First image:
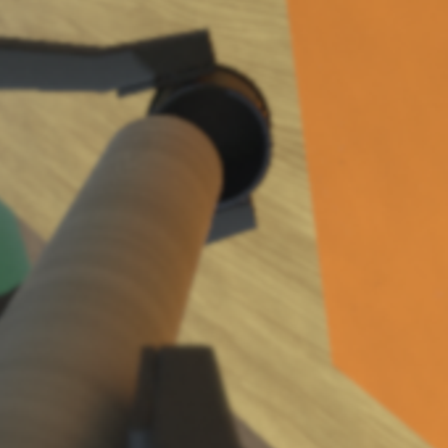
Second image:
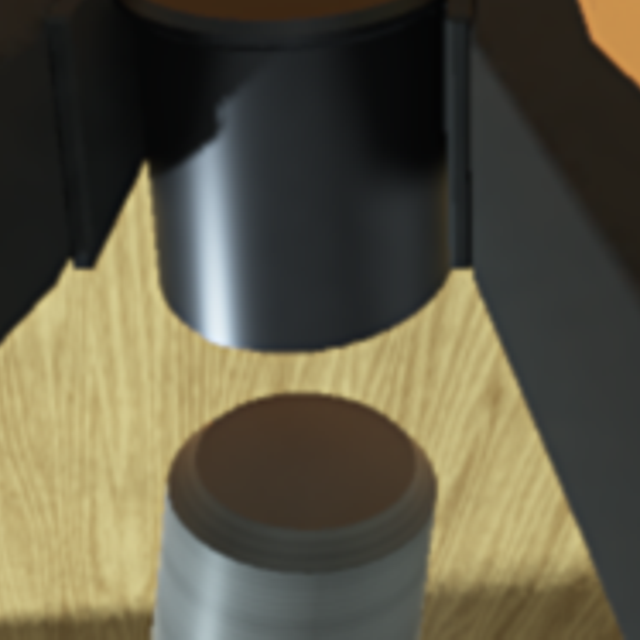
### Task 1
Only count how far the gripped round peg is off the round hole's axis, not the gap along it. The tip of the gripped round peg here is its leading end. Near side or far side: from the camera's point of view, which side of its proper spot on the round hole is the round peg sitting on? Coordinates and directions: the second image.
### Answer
Near side
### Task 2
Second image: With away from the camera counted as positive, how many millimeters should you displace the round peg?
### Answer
8.5 mm
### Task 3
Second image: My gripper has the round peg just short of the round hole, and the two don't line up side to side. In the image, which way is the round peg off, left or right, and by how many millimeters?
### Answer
Left, 1.0 mm
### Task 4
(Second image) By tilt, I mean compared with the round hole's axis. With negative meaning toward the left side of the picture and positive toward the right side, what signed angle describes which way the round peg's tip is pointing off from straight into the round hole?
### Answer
+8°
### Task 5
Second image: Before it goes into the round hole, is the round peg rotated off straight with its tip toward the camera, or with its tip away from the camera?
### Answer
It's rotated with its tip away from the camera.
